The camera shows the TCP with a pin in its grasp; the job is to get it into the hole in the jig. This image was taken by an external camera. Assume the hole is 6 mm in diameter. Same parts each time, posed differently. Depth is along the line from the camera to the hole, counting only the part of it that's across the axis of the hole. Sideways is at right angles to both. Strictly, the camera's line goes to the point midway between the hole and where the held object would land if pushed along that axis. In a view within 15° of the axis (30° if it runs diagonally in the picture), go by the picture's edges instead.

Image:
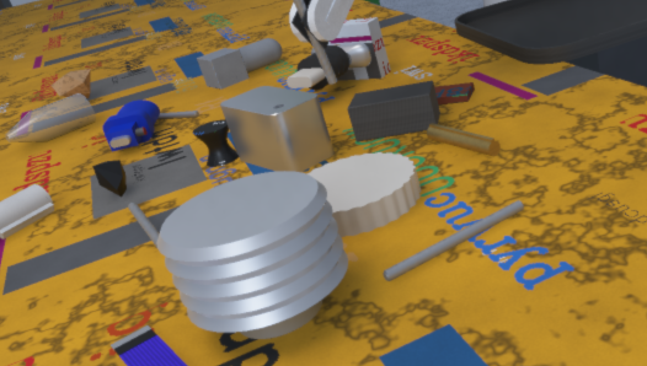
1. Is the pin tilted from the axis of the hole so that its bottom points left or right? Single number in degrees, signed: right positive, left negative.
7
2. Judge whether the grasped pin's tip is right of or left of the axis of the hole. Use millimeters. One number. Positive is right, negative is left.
29.9
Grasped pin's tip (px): [333, 83]
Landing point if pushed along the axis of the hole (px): [338, 98]

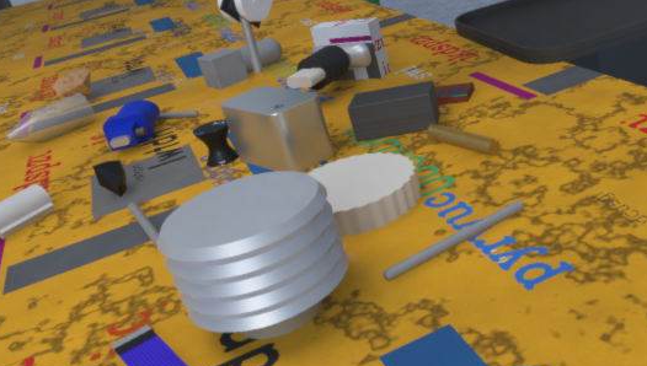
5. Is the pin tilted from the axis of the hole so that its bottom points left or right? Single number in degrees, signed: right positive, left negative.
-3
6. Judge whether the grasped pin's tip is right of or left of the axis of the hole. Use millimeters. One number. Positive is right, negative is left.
-4.1
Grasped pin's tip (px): [259, 72]
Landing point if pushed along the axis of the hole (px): [271, 108]

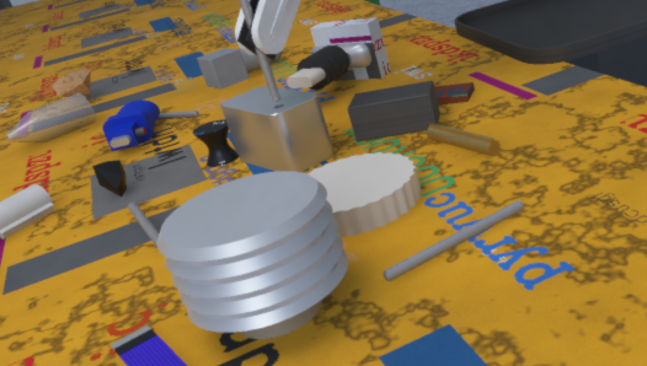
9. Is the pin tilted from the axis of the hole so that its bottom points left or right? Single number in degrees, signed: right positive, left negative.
0
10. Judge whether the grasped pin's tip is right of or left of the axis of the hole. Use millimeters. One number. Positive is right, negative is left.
-0.2
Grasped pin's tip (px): [276, 101]
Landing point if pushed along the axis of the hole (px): [278, 106]

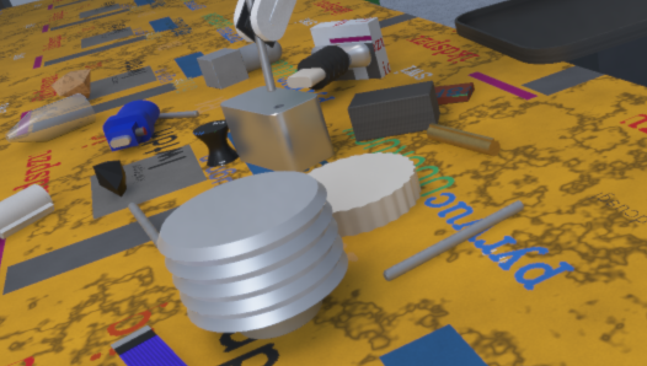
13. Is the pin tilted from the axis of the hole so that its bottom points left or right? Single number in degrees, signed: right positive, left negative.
-5
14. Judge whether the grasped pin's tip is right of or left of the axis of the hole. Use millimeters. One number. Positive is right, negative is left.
-1.0
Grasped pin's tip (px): [272, 91]
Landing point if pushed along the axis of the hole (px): [277, 107]

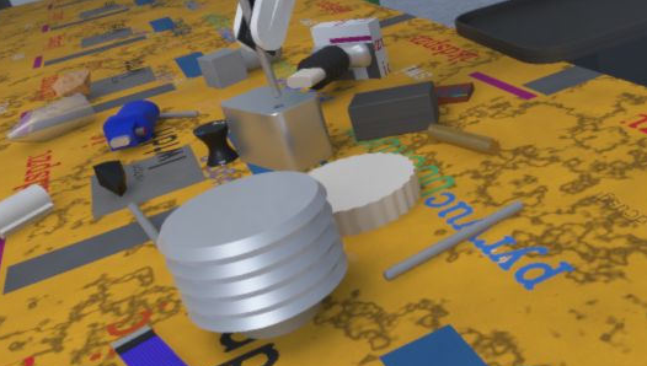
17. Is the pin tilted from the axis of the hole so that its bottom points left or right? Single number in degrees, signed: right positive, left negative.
2
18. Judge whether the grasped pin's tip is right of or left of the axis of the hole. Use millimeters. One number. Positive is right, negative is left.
1.0
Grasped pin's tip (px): [277, 96]
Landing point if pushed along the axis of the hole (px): [280, 105]

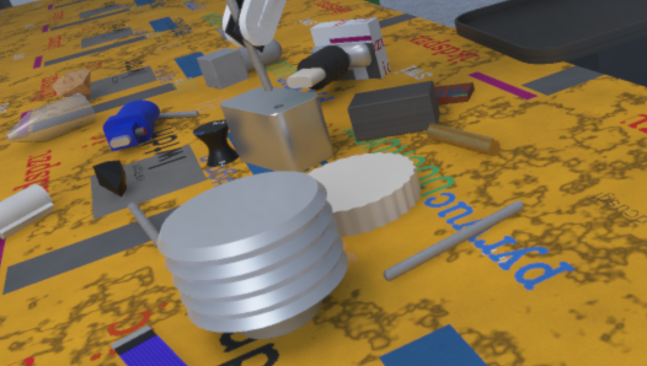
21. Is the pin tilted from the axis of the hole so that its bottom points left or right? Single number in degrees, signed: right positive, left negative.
5
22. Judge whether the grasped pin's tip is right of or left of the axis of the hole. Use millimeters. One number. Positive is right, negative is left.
-2.1
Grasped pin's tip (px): [269, 90]
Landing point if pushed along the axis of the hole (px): [274, 106]

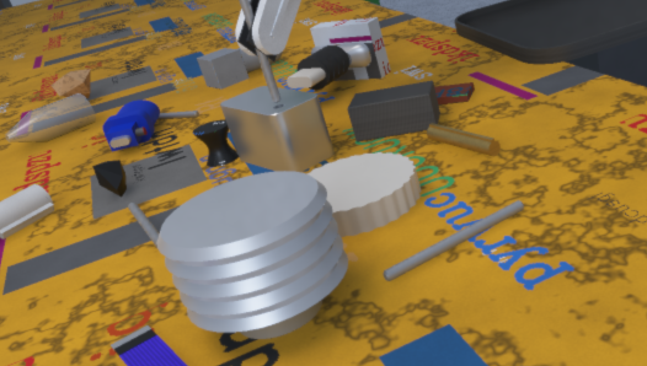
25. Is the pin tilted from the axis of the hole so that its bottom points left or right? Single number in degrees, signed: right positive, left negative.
0
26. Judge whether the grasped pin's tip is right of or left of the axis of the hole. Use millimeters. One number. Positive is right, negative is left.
0.0
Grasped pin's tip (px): [277, 101]
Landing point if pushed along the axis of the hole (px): [278, 106]

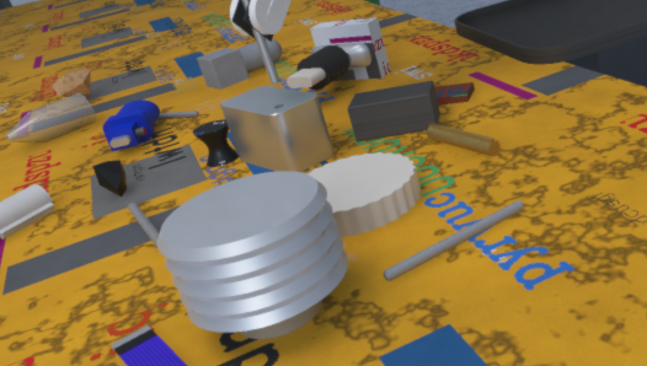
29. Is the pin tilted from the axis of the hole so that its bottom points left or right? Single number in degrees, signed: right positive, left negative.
1
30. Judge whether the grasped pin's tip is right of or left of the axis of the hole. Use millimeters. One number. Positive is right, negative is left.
2.2
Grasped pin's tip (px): [275, 83]
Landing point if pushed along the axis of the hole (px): [282, 103]
